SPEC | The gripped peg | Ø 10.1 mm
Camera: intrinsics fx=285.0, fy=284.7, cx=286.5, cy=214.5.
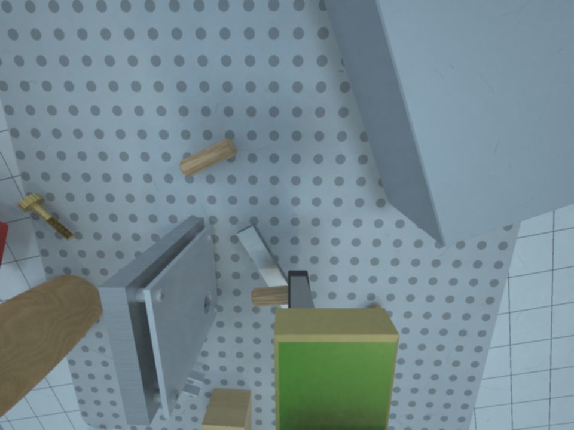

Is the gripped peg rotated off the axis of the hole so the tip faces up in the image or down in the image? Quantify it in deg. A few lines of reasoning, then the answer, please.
Tip at (252, 297)
10 mm back along its center line: (270, 296)
If it were straight, that would be at (270, 297)
The difference has a component of 1.7 px up in the image
At about 1.88 px/mm, that's 1.7 / 1.88 = 0.9 mm
Its back end leans asin(0.9 / 10) = 5° that way, so its tip points down in the image
Final answer: Down, 5 deg
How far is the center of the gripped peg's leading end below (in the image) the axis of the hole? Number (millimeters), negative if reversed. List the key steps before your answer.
Tip at (252, 297), hole at (207, 303)
Gap along the axis ≈ 25.2 mm
Pushed straight in, it lands at (207, 296)
Its miss has a component of 6.7 px up in the image
Scale that way ≈ 1.87 px/mm
Offset = 6.7 / 1.87 = 3.6 mm
Final answer: -3.6
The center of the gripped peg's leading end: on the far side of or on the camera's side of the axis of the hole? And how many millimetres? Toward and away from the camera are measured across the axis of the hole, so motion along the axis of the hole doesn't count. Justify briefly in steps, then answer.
Tip at (252, 297), hole at (207, 303)
Gap along the axis ≈ 25.2 mm
Pushed straight in, it lands at (207, 296)
Its miss has a component of 1.1 px towards the camera
Scale that way ≈ 0.54 px/mm
Offset = 1.1 / 0.54 = 2.0 mm
Final answer: Camera's side, 2.0 mm
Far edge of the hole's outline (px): (210, 303)
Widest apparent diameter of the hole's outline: 21 px
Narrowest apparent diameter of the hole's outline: 6 px
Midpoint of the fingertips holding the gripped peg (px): (297, 292)
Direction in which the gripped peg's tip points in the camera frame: [-0.99, 0.09, 0.07]
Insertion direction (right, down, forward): [-1.00, -0.01, 0.04]
